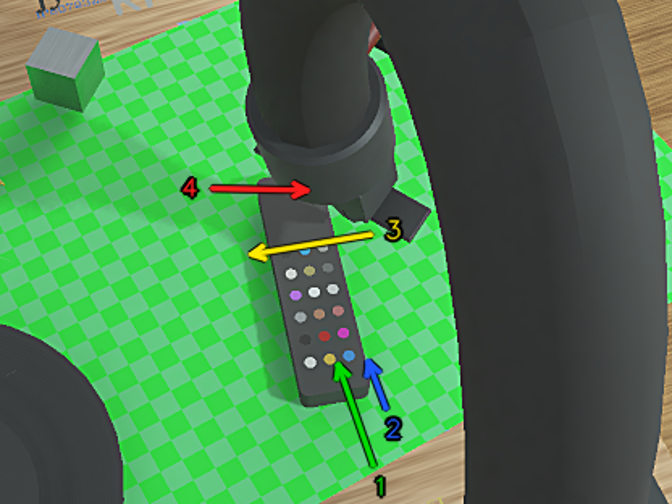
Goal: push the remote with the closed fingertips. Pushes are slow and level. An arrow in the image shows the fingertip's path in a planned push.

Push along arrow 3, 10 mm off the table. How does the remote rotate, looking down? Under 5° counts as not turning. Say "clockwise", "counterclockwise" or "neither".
counterclockwise
